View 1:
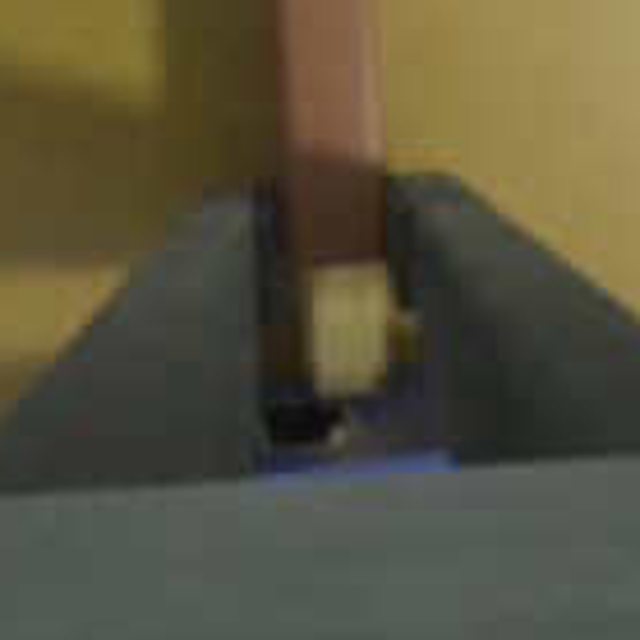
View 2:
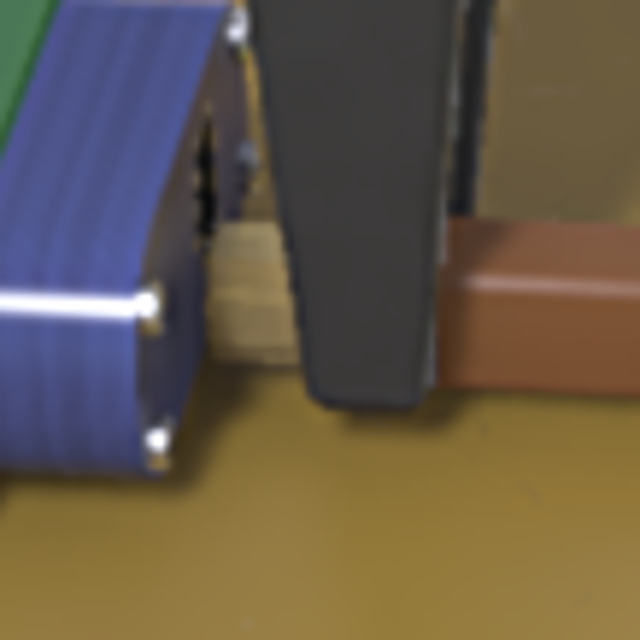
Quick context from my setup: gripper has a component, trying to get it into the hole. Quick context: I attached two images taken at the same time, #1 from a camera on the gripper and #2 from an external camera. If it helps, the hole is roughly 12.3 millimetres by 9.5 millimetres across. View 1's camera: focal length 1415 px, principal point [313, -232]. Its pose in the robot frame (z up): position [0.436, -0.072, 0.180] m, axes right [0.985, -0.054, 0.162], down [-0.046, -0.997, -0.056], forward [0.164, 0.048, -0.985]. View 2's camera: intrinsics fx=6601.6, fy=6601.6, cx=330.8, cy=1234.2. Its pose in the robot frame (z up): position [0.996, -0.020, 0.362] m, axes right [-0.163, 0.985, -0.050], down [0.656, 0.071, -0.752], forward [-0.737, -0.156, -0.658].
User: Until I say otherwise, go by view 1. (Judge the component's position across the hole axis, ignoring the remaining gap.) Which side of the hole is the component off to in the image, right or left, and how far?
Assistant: Right, 5.3 mm
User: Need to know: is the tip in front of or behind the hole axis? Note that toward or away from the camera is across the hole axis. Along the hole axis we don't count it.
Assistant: behind
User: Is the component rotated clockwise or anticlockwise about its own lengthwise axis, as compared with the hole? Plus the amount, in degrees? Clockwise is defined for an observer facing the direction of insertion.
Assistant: clockwise, 1 deg
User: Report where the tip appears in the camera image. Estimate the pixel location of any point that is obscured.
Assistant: [338, 378]
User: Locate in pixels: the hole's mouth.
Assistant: [295, 423]
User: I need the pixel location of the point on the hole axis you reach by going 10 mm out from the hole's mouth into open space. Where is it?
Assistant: [290, 333]
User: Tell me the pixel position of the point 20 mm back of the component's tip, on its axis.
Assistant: [329, 208]
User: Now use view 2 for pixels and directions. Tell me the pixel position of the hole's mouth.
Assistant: [206, 185]
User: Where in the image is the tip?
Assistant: [214, 291]
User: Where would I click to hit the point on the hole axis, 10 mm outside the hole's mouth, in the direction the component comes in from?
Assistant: [307, 190]
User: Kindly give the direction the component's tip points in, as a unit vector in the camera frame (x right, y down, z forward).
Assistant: [-0.99, -0.07, 0.16]
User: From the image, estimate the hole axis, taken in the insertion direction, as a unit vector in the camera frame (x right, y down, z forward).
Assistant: [-0.99, -0.07, 0.16]
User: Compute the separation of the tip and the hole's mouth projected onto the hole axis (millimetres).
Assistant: 1.5 mm
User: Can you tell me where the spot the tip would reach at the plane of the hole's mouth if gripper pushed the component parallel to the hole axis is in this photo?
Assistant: [199, 290]
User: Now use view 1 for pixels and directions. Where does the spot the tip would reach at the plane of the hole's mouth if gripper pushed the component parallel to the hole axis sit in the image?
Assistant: [339, 391]
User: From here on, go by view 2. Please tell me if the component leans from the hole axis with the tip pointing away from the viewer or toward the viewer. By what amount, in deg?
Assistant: 0 deg
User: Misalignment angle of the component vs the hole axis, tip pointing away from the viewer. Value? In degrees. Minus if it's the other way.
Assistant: 0
